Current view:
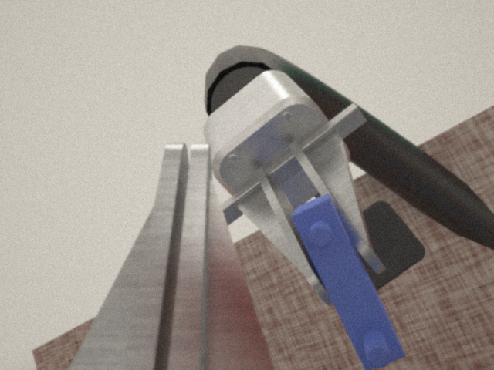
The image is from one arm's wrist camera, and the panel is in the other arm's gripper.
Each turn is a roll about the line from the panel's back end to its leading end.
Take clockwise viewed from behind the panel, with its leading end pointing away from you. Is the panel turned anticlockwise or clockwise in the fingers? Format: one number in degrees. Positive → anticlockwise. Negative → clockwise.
11.4
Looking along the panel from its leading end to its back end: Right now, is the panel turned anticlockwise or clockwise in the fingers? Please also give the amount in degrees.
11.4 degrees clockwise
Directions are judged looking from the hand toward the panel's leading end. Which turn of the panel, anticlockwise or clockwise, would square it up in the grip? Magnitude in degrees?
11.4 degrees clockwise
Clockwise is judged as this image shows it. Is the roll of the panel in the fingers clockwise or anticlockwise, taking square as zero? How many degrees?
11.4 degrees clockwise
